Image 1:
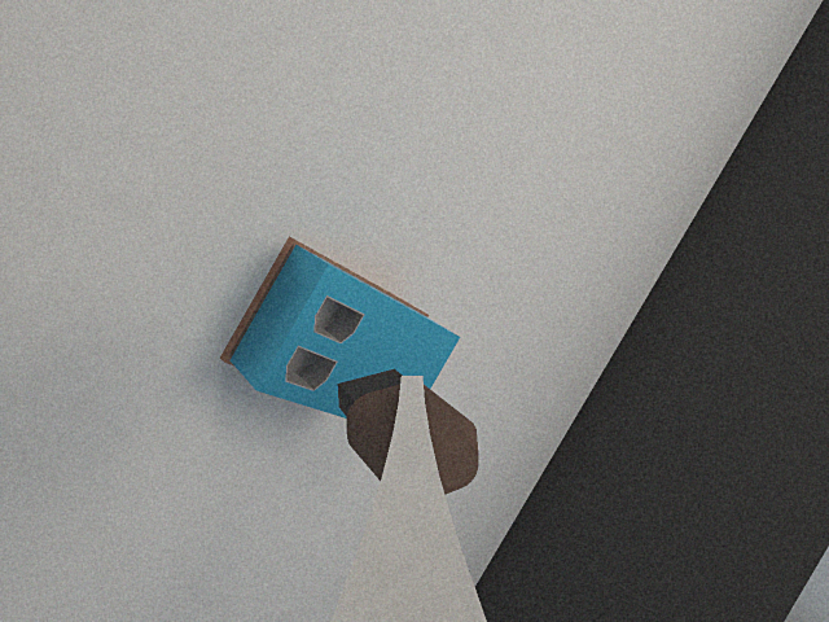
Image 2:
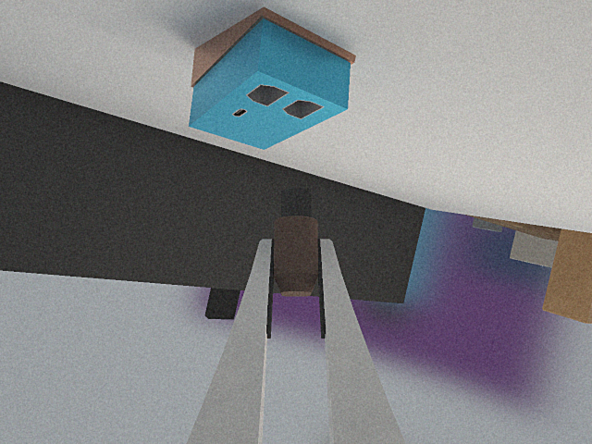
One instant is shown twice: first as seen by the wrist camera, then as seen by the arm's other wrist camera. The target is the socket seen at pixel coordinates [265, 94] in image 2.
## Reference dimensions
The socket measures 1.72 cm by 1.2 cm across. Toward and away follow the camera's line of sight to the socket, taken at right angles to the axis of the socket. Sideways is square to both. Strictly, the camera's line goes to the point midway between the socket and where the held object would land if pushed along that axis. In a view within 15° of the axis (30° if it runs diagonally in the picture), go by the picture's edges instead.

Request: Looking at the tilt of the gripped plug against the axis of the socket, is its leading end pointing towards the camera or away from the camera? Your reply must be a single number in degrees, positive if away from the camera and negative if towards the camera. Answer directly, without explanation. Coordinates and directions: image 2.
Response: 6
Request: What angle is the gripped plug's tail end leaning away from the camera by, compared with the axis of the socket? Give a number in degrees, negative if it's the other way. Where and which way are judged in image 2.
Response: -6
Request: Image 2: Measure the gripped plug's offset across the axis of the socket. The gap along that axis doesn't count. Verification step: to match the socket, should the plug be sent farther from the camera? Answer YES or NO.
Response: YES
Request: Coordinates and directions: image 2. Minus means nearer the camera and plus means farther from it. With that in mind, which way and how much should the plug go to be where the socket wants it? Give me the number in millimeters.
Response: +6.9 mm
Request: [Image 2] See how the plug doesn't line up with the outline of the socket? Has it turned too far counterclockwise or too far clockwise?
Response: counterclockwise
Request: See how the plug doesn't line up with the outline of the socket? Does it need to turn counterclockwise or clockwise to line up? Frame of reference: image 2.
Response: clockwise
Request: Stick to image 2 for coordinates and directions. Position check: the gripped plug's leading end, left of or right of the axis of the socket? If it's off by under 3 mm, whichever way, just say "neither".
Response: Right
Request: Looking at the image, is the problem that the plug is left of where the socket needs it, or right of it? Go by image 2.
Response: It's right of it.
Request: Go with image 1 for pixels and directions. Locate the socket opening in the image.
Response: [309, 370]
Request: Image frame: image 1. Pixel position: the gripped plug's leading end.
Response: [366, 394]
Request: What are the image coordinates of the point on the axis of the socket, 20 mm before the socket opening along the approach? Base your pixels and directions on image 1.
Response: [338, 397]
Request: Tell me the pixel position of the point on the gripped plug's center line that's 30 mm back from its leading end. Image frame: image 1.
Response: [425, 450]
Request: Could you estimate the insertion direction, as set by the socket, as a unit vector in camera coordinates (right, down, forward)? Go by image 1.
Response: [-0.60, -0.36, 0.72]
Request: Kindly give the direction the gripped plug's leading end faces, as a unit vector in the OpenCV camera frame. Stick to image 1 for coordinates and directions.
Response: [-0.51, -0.31, 0.80]
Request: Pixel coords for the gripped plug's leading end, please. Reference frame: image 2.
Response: [296, 195]
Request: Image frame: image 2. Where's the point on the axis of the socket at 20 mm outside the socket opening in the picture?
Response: [261, 138]
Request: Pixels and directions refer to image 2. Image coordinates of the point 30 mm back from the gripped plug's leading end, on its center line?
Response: [296, 269]
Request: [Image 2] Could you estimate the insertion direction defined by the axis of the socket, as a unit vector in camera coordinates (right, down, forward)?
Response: [0.08, -0.98, 0.18]
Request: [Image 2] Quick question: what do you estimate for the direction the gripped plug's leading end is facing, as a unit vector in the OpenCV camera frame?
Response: [0.00, -0.96, 0.29]
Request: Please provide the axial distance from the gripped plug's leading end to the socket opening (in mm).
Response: 45.2 mm
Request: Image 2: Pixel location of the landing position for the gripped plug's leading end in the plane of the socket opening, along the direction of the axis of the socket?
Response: [304, 91]
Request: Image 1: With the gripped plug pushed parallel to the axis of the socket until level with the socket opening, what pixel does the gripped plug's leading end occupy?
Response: [291, 329]
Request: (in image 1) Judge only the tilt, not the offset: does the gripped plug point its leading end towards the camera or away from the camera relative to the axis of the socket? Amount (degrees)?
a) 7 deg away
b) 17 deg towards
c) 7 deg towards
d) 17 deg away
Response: a
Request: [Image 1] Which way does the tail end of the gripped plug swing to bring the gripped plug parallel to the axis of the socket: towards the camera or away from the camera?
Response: Away
